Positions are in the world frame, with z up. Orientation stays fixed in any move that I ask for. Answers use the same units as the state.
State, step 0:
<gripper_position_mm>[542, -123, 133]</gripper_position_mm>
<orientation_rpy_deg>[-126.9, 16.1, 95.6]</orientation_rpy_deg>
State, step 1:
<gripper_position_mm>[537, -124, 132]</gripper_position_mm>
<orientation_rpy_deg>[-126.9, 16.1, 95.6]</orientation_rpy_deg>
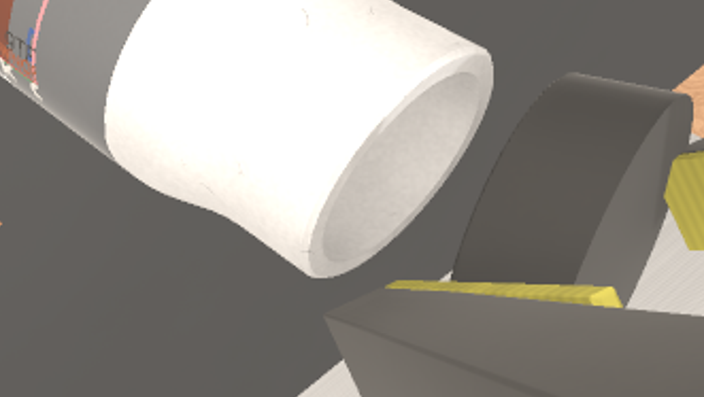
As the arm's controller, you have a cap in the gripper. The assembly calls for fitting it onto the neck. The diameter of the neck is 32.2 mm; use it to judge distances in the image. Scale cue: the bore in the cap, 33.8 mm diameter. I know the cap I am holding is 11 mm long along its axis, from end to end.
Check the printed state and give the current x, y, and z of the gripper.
[537, -124, 132]
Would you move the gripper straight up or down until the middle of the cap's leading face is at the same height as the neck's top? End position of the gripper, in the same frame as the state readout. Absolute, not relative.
[537, -124, 120]
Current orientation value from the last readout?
[-126.9, 16.1, 95.6]
